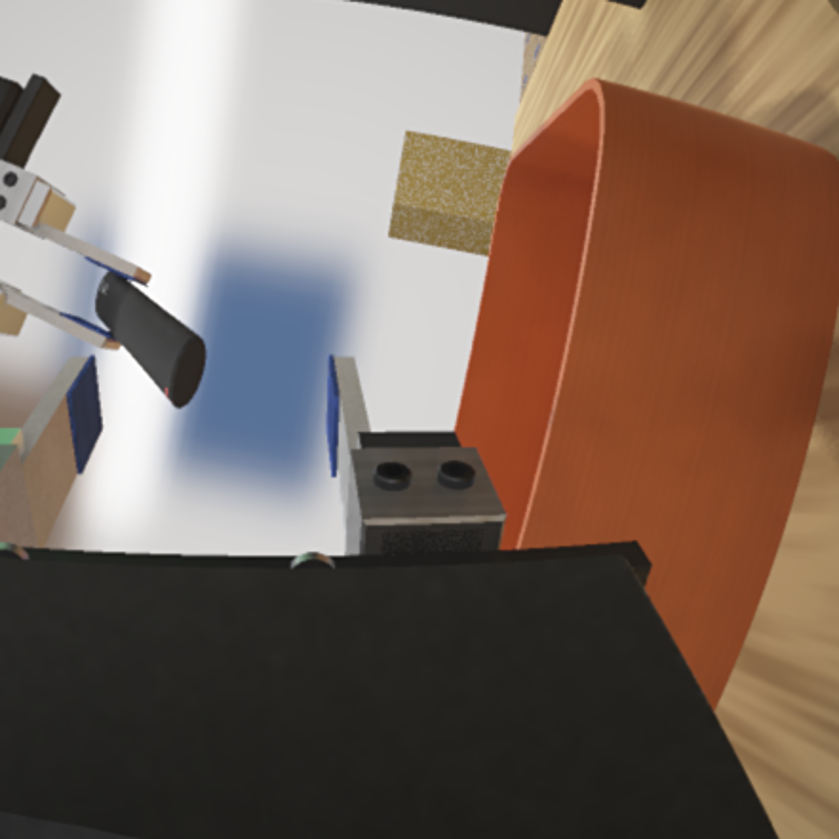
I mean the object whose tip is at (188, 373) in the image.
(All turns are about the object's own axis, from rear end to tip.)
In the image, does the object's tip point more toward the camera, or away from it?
toward
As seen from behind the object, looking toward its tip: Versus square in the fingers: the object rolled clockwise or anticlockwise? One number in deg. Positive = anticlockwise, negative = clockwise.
-11
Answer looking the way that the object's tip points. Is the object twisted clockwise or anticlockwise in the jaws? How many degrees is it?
clockwise, 11 degrees
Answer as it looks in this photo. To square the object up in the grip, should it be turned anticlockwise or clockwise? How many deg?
clockwise, 11 degrees
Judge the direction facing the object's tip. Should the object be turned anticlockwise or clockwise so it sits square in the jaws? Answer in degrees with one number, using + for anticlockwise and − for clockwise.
-11
